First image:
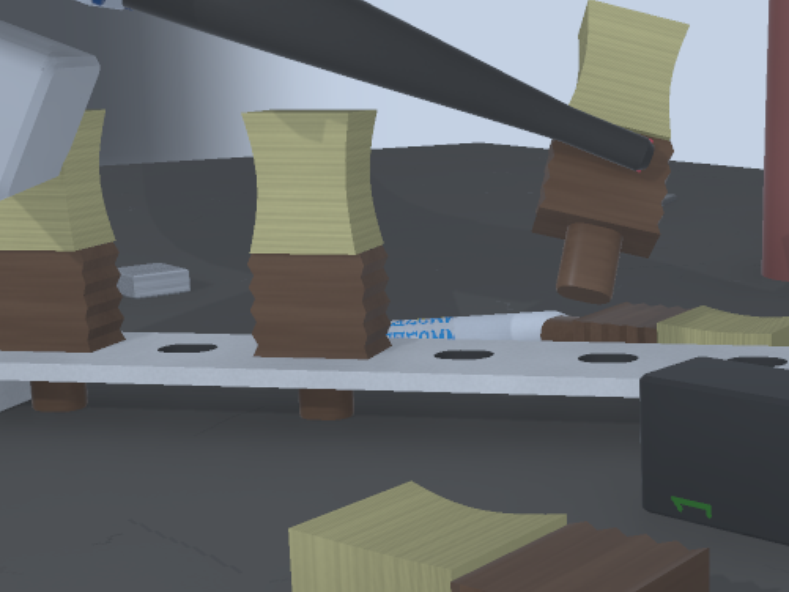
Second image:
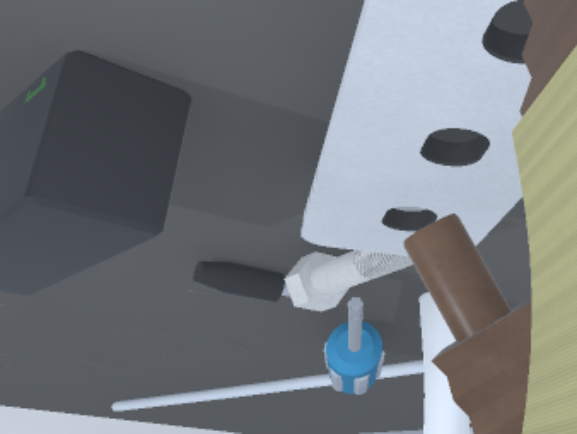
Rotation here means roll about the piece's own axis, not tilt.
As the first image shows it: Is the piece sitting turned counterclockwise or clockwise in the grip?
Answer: Counterclockwise
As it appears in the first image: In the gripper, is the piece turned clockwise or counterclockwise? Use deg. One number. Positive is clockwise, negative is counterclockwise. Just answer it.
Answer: -7
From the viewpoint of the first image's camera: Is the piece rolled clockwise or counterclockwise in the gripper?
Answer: Counterclockwise
